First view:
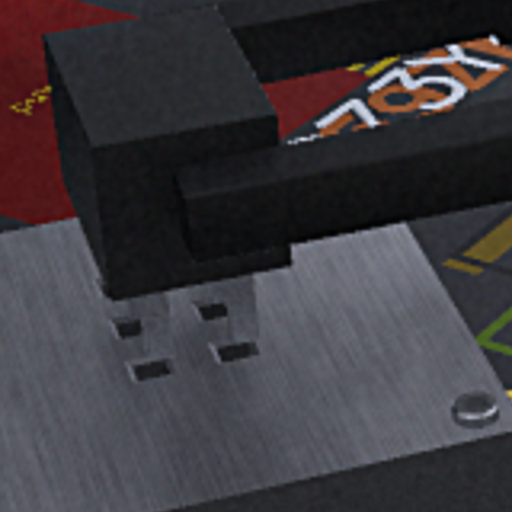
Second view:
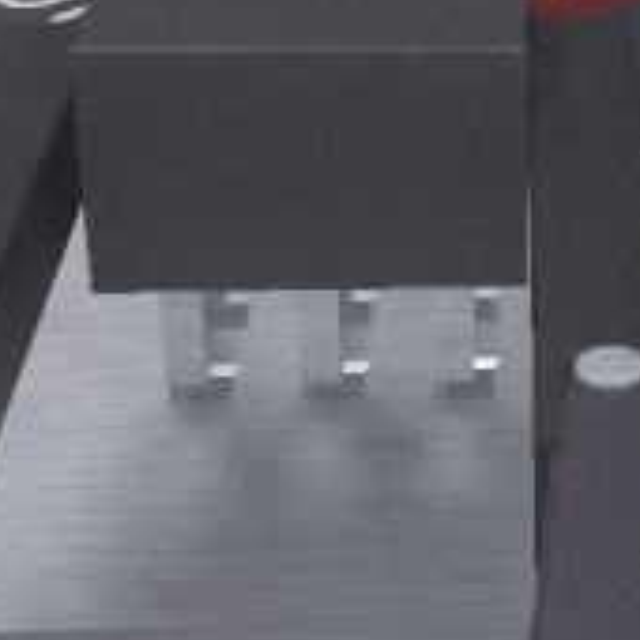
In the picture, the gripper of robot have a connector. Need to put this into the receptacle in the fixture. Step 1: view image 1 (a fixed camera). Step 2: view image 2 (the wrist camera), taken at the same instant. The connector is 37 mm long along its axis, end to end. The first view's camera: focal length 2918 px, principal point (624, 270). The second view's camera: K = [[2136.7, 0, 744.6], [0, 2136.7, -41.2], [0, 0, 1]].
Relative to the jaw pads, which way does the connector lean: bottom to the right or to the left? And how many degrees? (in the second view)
left, 1°
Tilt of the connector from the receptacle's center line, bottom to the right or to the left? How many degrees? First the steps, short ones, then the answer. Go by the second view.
Bottom at (328, 332)
30 mm back along its center line: (316, 50)
If it were straight, that would be at (313, 47)
The difference has a component of 2.5 px to the right
At about 11.56 px/mm, that's 2.5 / 11.56 = 0.2 mm
Its upper end leans asin(0.2 / 30) = 0° that way
=> 0°
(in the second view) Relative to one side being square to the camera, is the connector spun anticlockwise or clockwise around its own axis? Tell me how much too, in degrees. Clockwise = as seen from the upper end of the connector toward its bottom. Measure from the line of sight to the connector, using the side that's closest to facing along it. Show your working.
Across its bottom, its midline runs from (178, 334) to (476, 329)
Square to the camera, that would run from (177, 343) to (475, 321)
So it's rolled about 6° clockwise
=> clockwise, 6°
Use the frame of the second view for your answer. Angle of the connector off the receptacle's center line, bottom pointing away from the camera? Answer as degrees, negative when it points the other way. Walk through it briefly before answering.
Bottom at (328, 332)
30 mm back along its center line: (316, 50)
If it were straight, that would be at (313, 47)
The difference has a component of 2.4 px nearer to the camera
At about 5.11 px/mm, that's 2.4 / 5.11 = 0.5 mm
Its upper end leans asin(0.5 / 30) = 1° that way, so its bottom points further from the camera
=> 1
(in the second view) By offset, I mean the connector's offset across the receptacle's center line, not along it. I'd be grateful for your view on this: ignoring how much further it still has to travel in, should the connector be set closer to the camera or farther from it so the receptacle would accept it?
farther
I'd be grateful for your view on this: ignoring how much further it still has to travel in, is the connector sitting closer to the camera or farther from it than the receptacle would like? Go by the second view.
closer
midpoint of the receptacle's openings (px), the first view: (174, 316)
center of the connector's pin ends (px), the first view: (184, 303)
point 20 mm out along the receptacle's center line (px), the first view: (157, 194)
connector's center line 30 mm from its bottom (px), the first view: (161, 116)
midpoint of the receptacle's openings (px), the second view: (341, 343)
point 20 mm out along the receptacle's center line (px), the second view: (333, 161)
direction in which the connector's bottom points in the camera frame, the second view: [-0.05, 0.90, 0.43]
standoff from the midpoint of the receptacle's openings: 2.4 mm
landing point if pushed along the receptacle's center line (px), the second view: (329, 353)
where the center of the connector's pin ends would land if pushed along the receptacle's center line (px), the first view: (186, 317)
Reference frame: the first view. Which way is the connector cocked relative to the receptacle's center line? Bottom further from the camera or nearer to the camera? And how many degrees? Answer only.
nearer, 1°
